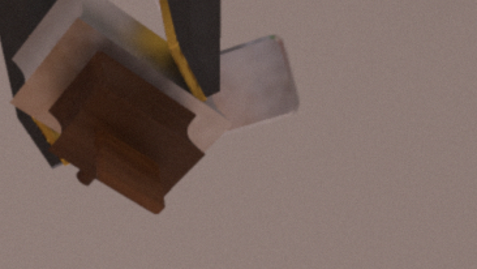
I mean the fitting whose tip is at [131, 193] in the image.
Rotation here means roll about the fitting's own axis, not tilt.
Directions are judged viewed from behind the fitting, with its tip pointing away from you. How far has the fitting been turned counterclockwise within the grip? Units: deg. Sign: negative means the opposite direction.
-24.9
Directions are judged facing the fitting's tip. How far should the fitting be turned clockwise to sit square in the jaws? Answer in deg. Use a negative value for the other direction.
24.9
